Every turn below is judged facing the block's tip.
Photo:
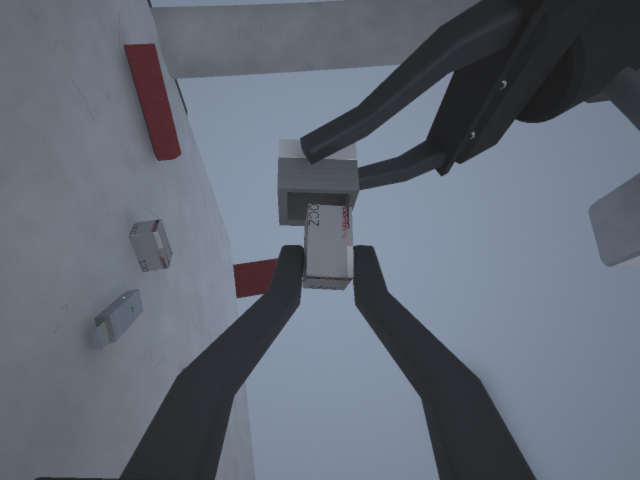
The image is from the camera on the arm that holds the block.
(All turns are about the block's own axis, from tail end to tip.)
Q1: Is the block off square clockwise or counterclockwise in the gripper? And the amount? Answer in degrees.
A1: 9 deg counterclockwise
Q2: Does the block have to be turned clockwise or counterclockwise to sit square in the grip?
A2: clockwise
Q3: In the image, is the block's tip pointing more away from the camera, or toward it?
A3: away
